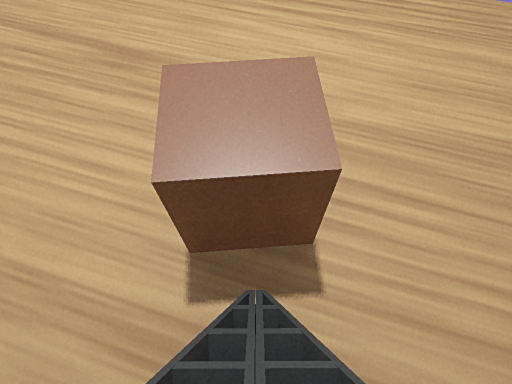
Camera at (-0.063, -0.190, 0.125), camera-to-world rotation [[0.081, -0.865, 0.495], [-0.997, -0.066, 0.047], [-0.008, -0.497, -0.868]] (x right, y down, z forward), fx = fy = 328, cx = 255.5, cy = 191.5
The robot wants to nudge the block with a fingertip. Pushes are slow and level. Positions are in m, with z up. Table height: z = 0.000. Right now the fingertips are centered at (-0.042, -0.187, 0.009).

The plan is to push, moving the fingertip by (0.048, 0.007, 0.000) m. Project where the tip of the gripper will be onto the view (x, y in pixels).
(247, 185)

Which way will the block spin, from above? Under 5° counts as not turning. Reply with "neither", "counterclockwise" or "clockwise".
neither

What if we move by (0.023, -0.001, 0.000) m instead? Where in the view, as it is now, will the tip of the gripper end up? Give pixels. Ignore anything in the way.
(263, 243)

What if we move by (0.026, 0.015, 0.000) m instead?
(222, 231)

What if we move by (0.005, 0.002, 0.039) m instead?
(248, 252)

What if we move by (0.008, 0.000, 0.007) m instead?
(257, 276)

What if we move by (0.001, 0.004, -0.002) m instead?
(245, 302)
